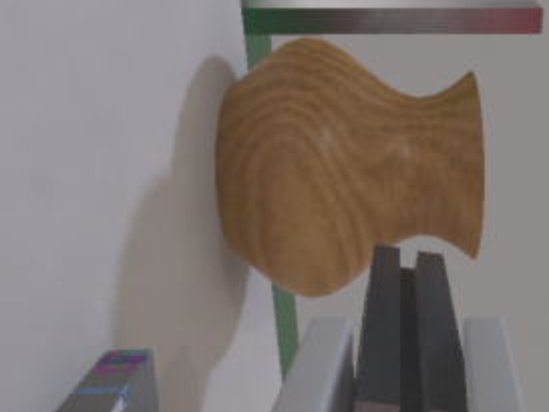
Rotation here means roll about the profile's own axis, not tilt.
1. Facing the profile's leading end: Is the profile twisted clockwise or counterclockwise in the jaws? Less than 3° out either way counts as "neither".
Counterclockwise

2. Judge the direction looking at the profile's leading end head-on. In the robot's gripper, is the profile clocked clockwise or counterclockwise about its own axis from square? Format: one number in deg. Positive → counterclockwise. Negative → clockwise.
+10

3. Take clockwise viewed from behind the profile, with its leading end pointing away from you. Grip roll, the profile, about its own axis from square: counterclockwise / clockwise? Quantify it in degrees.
Clockwise, 10°

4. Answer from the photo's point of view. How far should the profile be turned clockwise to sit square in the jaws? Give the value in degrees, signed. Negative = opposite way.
-10
